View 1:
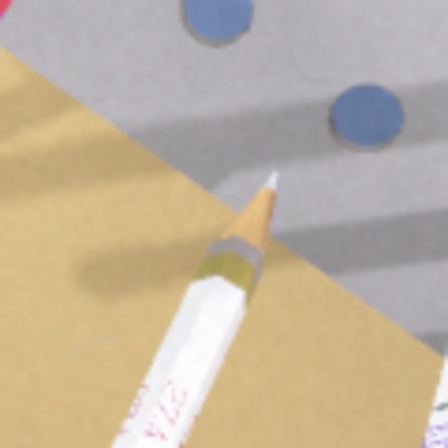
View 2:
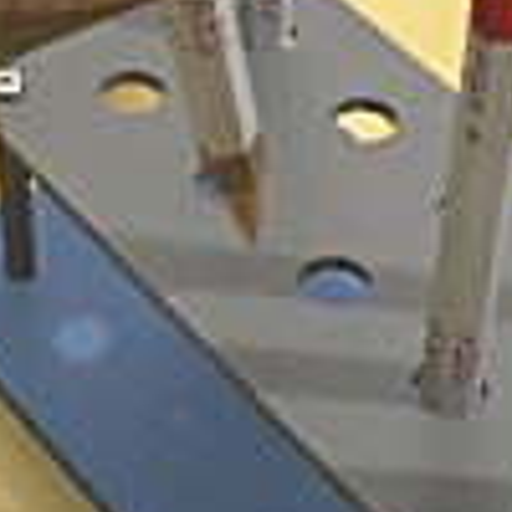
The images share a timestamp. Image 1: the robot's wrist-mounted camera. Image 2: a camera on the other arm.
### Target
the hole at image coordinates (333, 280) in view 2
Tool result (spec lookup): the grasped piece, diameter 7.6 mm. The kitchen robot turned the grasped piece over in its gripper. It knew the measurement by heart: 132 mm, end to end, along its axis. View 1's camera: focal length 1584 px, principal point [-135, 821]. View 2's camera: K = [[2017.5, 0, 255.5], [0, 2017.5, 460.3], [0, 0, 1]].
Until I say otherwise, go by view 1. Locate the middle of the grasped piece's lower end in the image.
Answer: [277, 173]
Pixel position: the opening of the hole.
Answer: [365, 120]
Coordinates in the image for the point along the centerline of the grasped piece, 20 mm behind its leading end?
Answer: [222, 288]
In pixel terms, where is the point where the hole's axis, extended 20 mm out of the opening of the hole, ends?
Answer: [333, 206]
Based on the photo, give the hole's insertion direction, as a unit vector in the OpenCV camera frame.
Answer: [0.36, -0.75, 0.55]
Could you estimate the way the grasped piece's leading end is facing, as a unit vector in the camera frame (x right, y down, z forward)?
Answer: [0.42, -0.84, 0.34]
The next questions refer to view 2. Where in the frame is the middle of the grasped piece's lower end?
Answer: [254, 247]
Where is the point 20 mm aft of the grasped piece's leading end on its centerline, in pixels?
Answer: [229, 144]
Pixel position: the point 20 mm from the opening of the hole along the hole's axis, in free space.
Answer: [343, 160]
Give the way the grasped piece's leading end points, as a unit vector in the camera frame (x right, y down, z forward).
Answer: [0.15, 0.51, 0.84]
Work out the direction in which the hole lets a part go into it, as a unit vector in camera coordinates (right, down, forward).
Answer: [-0.03, 0.65, 0.76]
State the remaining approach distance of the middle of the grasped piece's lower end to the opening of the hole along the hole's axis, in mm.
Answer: 6.1 mm
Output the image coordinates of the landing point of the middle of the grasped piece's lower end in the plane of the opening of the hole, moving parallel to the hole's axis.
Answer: [253, 282]
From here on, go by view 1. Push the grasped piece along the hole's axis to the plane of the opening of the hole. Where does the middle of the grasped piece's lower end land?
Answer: [287, 148]
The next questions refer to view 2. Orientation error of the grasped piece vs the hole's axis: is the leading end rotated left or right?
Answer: right
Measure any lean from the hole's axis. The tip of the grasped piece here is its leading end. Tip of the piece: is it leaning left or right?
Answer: Right.
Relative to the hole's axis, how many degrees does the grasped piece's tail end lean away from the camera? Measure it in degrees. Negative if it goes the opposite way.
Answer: -10
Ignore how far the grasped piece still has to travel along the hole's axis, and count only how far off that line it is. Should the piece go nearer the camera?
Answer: No
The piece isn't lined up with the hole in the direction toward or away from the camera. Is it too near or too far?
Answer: Too near
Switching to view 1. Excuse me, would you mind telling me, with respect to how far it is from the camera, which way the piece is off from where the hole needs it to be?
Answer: Too far from the camera
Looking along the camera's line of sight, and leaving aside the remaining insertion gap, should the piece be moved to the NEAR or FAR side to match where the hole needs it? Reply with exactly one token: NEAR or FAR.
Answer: NEAR
